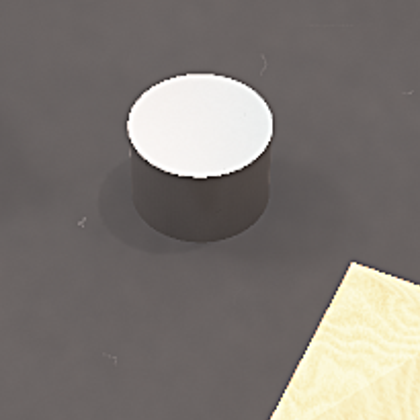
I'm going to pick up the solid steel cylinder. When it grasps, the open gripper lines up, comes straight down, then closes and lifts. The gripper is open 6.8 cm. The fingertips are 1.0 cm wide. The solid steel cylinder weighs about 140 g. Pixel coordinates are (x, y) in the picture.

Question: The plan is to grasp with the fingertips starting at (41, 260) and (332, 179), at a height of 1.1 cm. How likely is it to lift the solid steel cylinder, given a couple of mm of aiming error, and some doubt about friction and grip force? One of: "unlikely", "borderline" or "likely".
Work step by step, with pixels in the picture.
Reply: Way in: clear.
The fingers overlap it by 1.1 cm from their tips.
They only catch its edge, so the first finger pushes it aside.
Answer: unlikely
